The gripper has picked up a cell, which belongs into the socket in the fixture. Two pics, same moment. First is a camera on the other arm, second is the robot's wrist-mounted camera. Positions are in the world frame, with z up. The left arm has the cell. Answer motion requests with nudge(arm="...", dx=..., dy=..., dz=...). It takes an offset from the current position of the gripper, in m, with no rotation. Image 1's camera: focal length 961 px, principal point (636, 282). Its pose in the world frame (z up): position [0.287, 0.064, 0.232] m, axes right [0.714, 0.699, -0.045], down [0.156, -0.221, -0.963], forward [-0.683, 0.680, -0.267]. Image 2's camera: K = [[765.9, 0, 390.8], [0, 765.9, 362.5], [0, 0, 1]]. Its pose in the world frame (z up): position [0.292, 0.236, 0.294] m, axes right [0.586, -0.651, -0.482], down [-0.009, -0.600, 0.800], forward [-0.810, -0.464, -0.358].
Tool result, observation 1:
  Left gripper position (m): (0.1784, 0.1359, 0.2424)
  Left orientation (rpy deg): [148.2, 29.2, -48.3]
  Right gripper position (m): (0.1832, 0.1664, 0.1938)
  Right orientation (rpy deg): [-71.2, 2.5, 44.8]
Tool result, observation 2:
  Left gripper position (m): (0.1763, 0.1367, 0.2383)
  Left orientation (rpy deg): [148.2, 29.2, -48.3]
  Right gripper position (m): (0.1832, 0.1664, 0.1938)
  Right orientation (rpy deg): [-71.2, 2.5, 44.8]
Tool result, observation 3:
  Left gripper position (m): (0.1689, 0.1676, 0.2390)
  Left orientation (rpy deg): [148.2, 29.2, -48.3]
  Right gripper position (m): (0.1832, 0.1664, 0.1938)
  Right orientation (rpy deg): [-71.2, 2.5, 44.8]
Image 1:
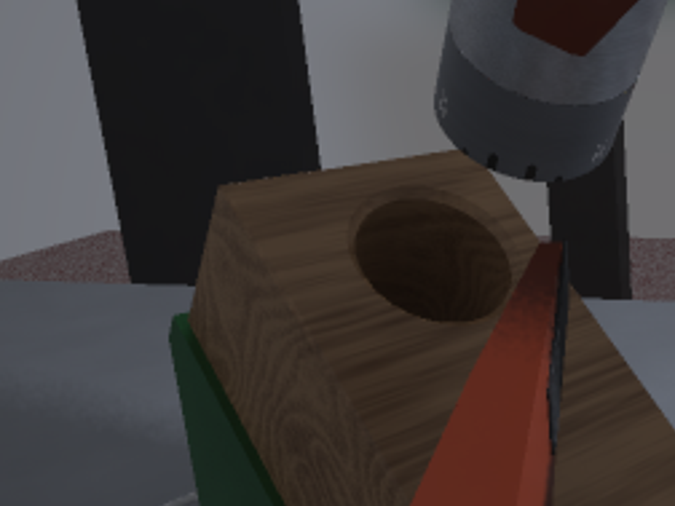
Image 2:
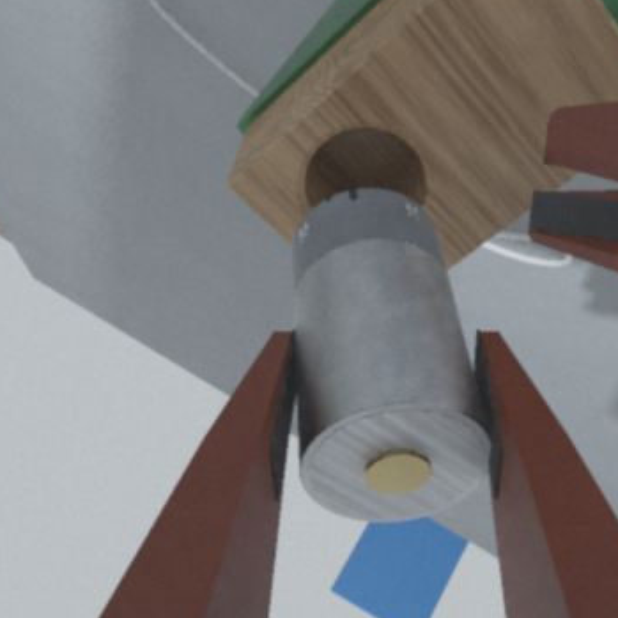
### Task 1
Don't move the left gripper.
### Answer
nudge(arm="left", dx=0.0000, dy=0.0000, dz=0.0000)

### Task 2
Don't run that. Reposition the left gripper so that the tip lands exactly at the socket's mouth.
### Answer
nudge(arm="left", dx=-0.0286, dy=-0.0027, dz=-0.0289)
